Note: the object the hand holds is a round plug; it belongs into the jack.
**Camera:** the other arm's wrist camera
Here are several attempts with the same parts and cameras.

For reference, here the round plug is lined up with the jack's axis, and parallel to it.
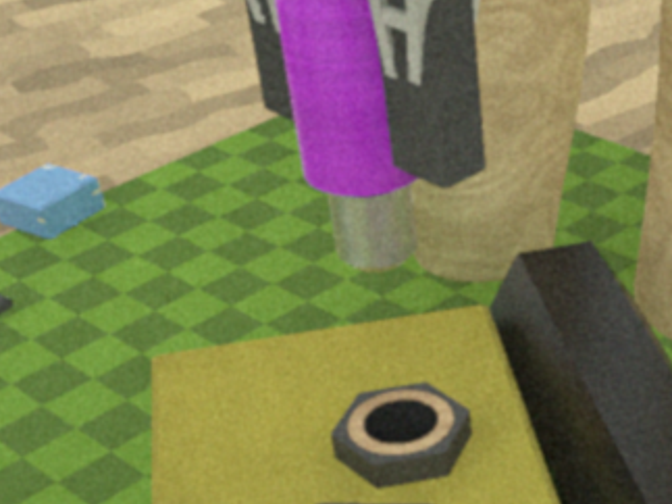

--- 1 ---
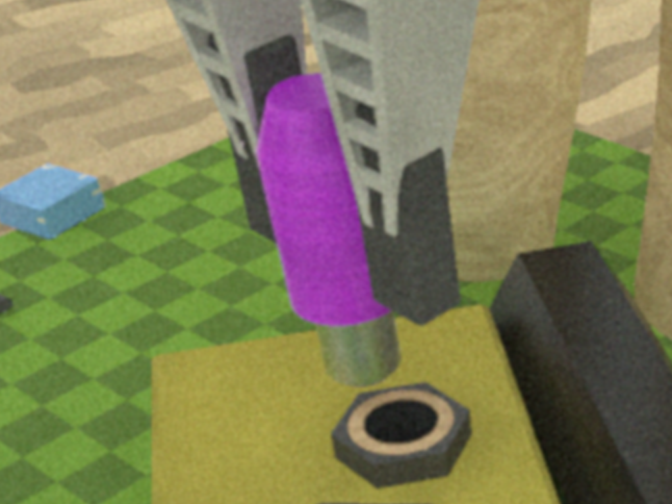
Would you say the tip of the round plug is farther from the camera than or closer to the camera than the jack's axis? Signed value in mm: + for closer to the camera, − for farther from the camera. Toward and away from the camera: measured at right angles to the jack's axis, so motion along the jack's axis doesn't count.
0.5
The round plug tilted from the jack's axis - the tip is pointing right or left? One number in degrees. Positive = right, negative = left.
2
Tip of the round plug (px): [365, 370]

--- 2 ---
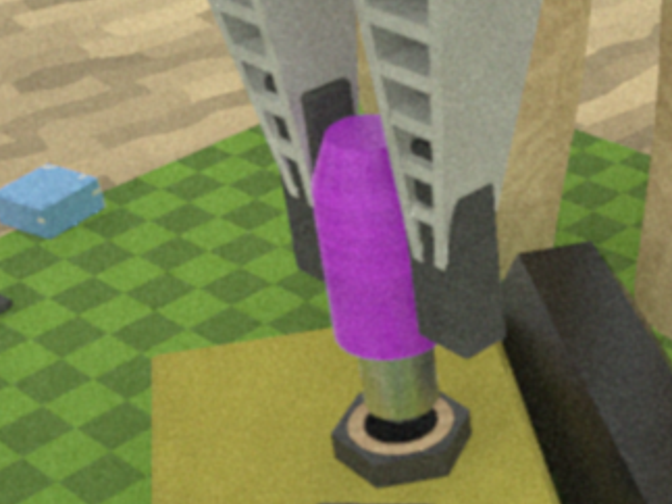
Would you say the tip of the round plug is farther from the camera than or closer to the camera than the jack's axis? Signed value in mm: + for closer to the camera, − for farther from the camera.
1.7
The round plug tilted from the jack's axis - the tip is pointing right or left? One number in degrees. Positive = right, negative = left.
0
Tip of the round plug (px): [403, 405]

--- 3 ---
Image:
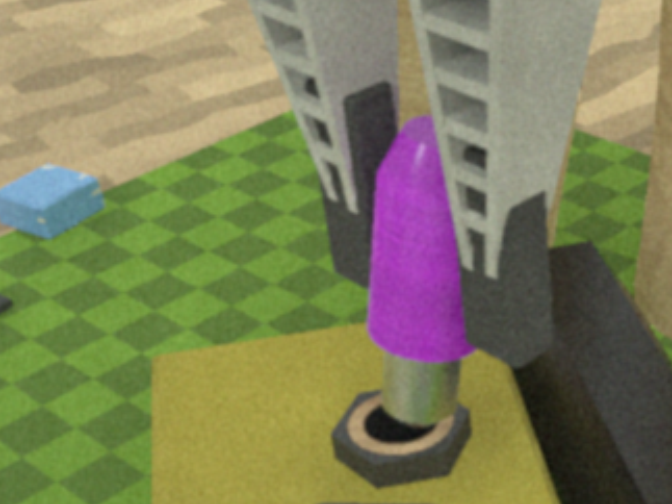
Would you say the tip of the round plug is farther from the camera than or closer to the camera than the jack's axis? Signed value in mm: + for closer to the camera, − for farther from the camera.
4.0
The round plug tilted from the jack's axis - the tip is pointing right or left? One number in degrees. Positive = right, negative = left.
-10
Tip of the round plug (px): [418, 410]

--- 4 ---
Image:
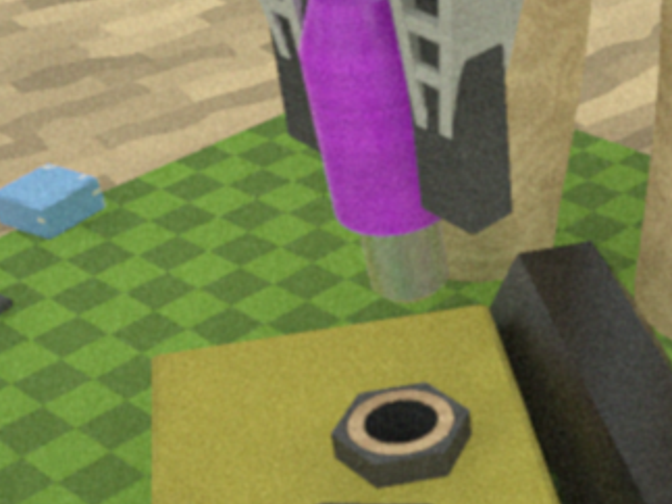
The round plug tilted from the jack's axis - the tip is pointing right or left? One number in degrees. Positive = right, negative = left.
3
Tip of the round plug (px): [411, 286]

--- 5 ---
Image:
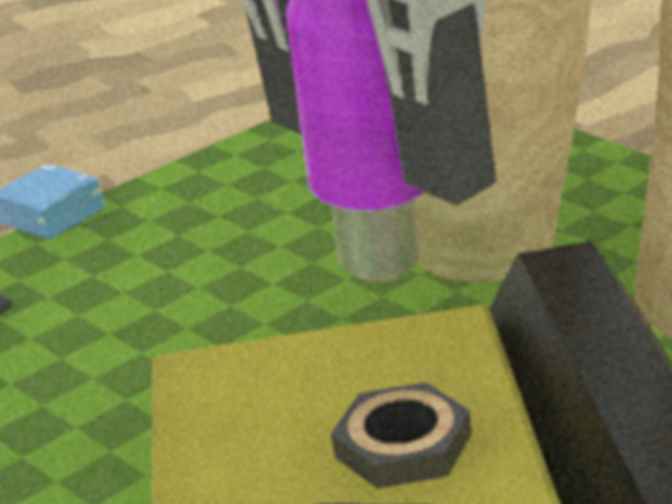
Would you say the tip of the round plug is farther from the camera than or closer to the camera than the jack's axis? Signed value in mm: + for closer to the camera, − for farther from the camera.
0.1
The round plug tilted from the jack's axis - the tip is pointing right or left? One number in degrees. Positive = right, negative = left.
-2
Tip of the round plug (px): [379, 265]

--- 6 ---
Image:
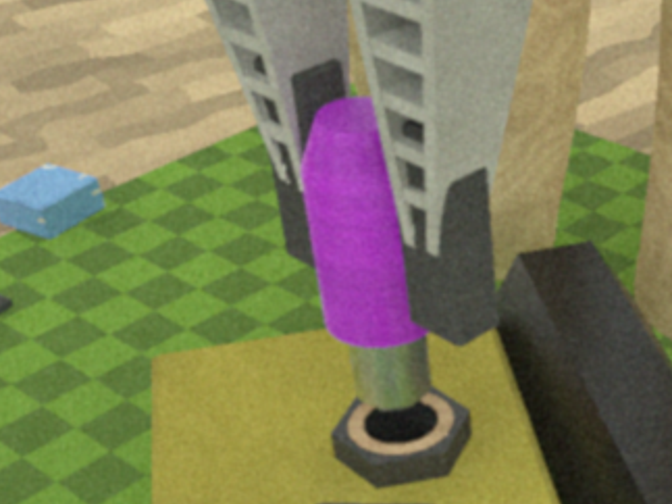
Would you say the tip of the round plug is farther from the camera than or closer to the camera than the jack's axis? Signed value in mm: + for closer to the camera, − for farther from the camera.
3.4
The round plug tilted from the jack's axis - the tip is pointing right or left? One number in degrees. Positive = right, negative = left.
0
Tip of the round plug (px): [394, 394]
